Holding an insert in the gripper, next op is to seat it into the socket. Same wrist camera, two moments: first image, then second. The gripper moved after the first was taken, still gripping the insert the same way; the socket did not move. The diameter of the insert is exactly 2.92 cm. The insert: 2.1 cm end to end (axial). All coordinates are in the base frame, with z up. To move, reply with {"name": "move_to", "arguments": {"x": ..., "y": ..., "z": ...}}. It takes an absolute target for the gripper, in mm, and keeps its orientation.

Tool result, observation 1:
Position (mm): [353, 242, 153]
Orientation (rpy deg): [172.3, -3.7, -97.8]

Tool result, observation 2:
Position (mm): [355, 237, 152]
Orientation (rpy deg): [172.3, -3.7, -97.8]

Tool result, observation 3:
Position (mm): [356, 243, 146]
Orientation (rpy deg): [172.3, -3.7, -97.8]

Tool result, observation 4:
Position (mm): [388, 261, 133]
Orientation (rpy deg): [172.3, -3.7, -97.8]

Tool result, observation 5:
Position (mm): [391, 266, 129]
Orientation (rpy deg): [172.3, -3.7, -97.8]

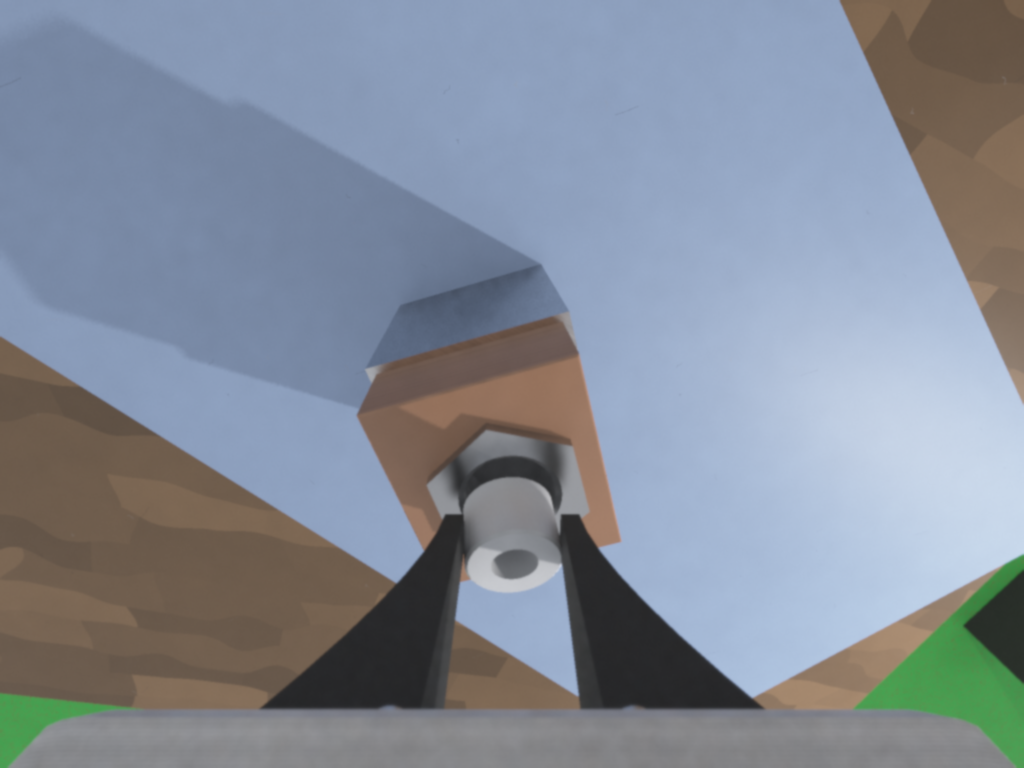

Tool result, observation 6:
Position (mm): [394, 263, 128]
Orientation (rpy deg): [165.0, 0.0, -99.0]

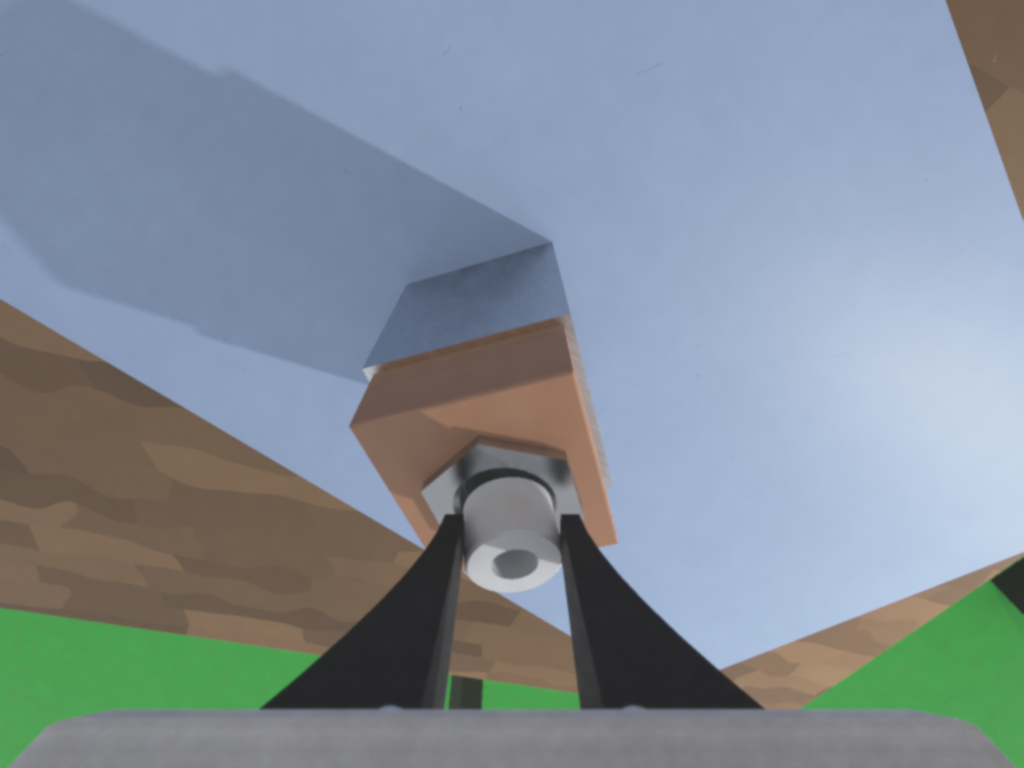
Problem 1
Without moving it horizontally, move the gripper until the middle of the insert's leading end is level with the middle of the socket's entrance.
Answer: {"name": "move_to", "arguments": {"x": 394, "y": 263, "z": 126}}

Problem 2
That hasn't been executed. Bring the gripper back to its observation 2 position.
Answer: {"name": "move_to", "arguments": {"x": 355, "y": 237, "z": 152}}
